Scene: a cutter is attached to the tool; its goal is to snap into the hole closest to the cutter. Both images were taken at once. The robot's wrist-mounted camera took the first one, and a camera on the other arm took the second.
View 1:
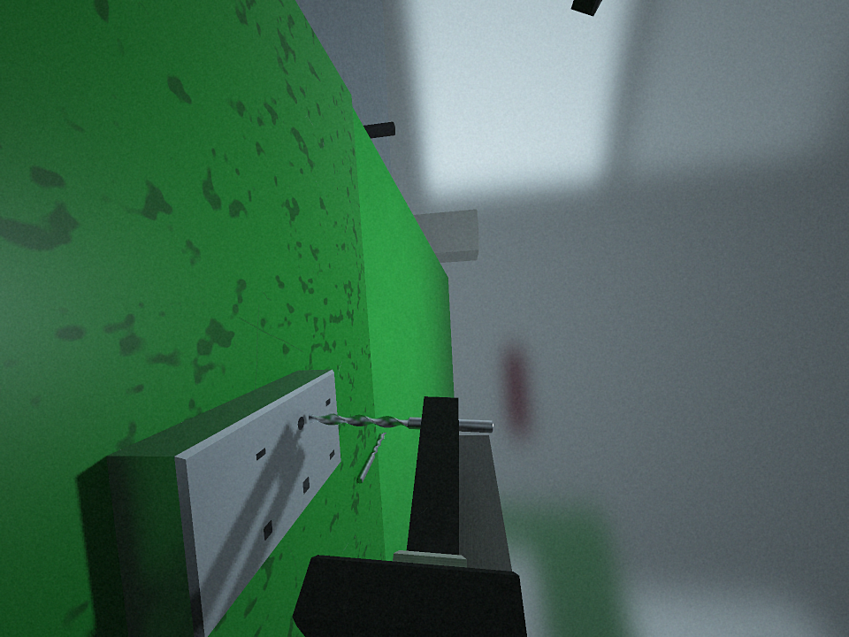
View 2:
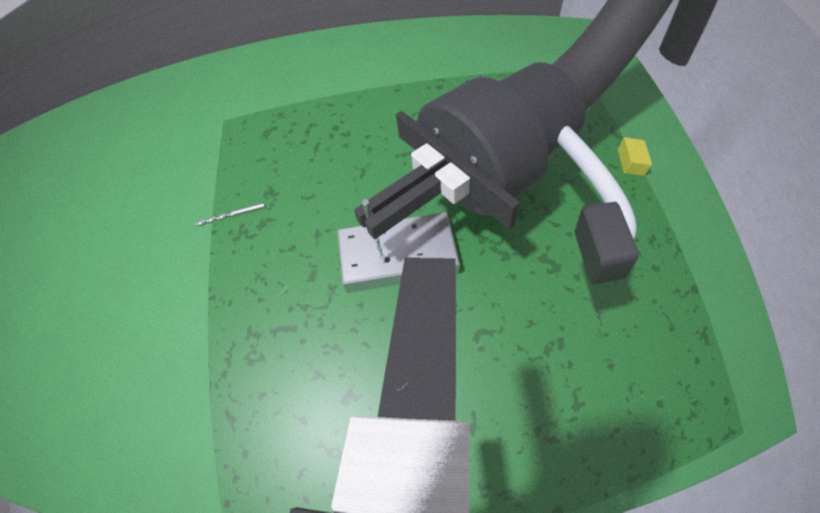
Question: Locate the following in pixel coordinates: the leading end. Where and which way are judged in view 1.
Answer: (309, 418)
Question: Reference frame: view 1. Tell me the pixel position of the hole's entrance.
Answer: (301, 423)
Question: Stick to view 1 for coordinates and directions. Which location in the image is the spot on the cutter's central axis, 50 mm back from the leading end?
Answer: (445, 424)
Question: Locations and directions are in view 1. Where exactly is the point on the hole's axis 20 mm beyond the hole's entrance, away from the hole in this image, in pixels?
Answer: (354, 422)
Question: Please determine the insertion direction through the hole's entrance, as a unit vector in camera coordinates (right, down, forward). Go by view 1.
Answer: [-0.99, 0.05, 0.13]
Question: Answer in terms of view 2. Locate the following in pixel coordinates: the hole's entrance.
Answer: (387, 259)
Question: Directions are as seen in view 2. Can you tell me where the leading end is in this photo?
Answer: (382, 260)
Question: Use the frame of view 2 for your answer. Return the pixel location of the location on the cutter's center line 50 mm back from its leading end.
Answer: (370, 218)
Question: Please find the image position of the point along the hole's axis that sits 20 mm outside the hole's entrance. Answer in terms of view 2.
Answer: (384, 246)
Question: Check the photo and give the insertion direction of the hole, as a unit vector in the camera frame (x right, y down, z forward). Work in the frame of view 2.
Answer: [0.04, 0.44, 0.90]
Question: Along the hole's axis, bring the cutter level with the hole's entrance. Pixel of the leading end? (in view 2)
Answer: (382, 261)
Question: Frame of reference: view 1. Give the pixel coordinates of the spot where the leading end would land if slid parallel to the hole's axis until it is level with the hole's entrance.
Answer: (305, 418)
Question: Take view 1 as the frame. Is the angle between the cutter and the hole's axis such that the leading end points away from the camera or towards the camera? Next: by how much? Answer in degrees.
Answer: towards, 3 deg
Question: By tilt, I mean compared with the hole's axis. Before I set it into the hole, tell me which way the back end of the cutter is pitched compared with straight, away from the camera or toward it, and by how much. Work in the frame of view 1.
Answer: Away from the camera by 3°
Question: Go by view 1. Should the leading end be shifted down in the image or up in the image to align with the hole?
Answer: down
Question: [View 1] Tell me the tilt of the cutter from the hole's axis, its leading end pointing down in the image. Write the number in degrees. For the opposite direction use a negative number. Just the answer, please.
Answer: -3
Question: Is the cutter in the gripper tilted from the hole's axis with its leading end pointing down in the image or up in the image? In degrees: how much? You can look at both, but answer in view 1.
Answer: up, 3 deg
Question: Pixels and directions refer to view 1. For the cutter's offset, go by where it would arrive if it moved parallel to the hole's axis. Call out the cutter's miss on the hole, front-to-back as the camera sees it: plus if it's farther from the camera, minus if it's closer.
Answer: +3 mm
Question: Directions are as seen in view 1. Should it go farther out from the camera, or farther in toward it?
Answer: Farther in toward the camera, 3 mm.
